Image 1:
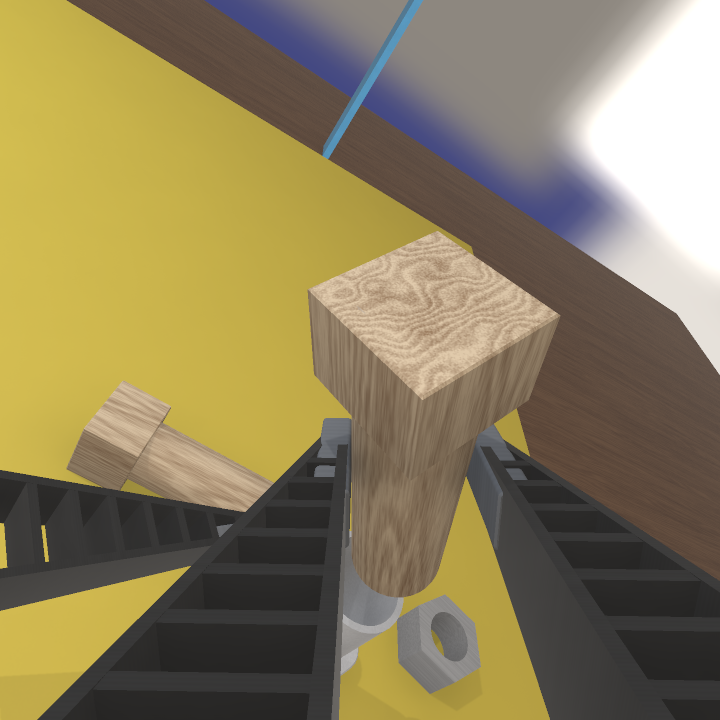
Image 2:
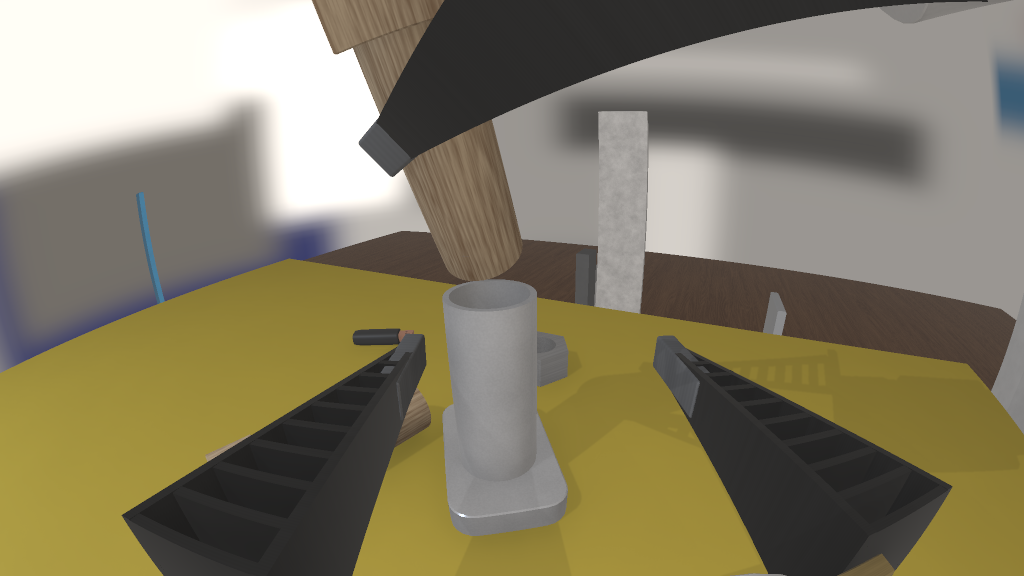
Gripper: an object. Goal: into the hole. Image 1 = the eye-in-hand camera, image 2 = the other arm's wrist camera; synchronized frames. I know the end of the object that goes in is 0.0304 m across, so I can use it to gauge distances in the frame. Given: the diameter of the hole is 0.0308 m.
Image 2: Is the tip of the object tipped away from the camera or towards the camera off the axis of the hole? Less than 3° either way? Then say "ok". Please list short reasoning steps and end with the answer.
If it were straight, the object would be seen about 77° from end-on
It's seen about 48° from end-on
Its back end leans 77 - 48 = 29° towards the camera, so its tip points away from the camera
Answer: away

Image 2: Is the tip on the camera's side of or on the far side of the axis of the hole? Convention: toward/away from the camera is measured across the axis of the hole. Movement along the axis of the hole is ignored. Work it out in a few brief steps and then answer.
Image 2: tip at (482, 250), hole at (489, 293)
Image 1: tip at (395, 551), hole at (362, 579)
Let g be the gap along the axis, d the offset away from image 2's camera, and s the offset to the right in image 2
s ≈ -1.7 mm
In image 2 it looks 16.4 mm out along the axis: 0.94 g + 0.33 d = 16.4
In image 1 it looks 14.5 mm out along the axis: 0.65 g + 0.75 d - 0.13 s = 14.5
Solving: g = 15.5 mm, d = 5.6 mm
Answer: far side

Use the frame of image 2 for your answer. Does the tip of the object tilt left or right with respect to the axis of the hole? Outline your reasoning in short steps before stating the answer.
Tip at (482, 250)
50 mm back along its center line: (443, 134)
If it were straight, that would be at (477, 116)
The difference has a component of 30.9 px left
At about 3.03 px/mm, that's 30.9 / 3.03 = 10.2 mm
Its back end leans asin(10.2 / 50) = 12° that way, so its tip points right
Answer: right

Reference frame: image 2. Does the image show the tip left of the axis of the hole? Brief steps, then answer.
Tip at (482, 250), hole at (489, 293)
Gap along the axis ≈ 15.3 mm
Pushed straight in, it lands at (484, 288)
Its miss has a component of 4.5 px left
Scale that way ≈ 2.61 px/mm
Offset = 4.5 / 2.61 = 1.7 mm
Answer: yes
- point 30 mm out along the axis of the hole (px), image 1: (412, 541)
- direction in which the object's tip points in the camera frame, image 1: [-0.01, 0.68, 0.73]
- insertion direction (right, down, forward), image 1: [-0.53, 0.63, 0.57]
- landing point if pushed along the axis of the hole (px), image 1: (371, 569)

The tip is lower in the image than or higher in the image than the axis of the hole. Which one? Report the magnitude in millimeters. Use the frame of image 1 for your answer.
0.7 mm higher

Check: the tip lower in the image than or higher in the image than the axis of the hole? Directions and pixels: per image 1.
higher
